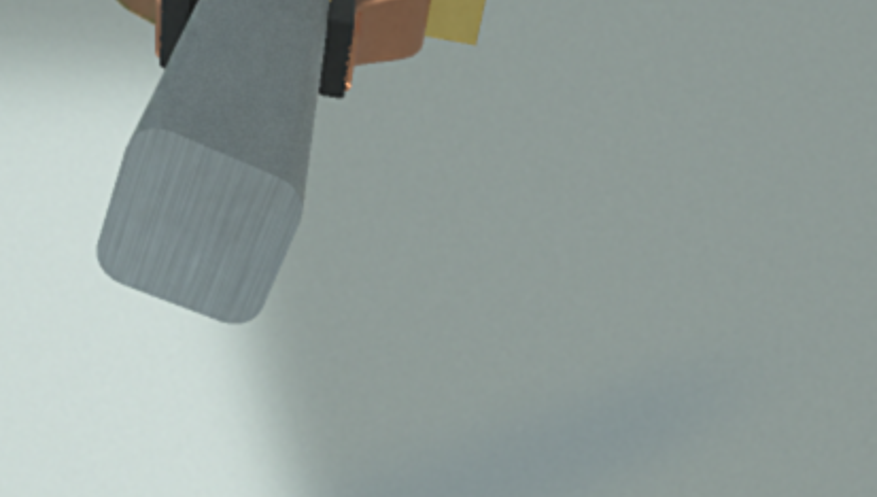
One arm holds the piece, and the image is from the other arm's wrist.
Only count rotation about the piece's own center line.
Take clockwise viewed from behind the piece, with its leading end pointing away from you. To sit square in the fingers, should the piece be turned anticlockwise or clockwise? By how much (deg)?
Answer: 15 deg clockwise

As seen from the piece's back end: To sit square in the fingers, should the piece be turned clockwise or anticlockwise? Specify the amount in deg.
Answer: 15 deg clockwise

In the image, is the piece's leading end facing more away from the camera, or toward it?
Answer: toward

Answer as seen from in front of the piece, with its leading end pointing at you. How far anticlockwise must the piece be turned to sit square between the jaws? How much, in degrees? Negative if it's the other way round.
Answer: 15

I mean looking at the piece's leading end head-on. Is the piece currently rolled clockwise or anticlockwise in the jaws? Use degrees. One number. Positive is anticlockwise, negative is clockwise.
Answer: -15
